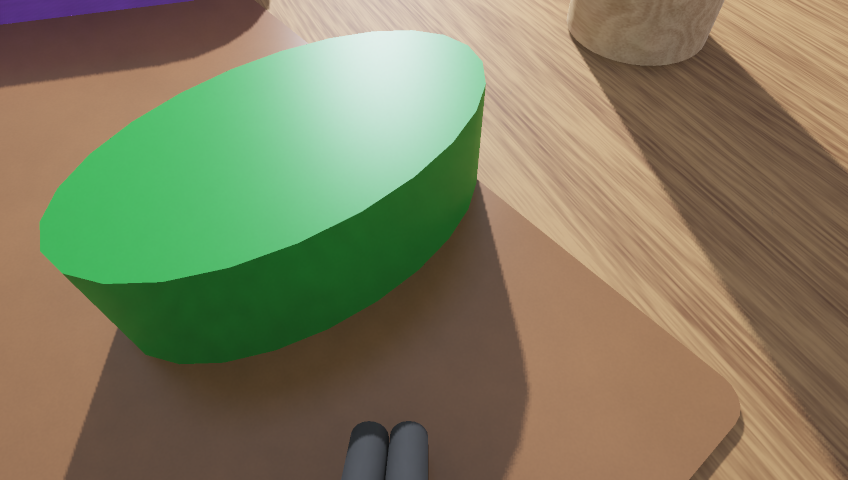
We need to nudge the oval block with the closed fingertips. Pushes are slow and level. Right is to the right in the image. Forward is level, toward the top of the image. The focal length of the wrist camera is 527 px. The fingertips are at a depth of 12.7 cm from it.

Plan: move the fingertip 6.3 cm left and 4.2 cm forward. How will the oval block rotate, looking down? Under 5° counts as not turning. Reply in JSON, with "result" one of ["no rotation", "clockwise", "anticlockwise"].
{"result": "clockwise"}

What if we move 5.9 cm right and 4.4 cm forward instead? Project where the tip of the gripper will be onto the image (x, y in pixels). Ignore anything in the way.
[600, 281]

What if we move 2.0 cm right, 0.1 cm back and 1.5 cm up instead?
[475, 420]

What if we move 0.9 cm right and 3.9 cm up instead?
[424, 373]

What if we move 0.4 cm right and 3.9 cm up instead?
[399, 374]

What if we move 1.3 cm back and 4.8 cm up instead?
[366, 431]
